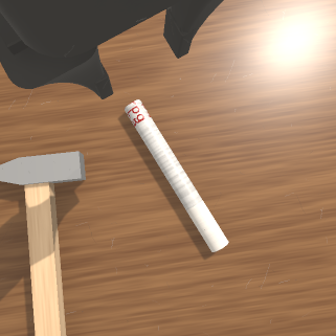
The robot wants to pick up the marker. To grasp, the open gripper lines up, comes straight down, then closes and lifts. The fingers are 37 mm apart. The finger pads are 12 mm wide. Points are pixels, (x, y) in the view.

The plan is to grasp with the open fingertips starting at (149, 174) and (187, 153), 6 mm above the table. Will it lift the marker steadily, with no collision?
Yes
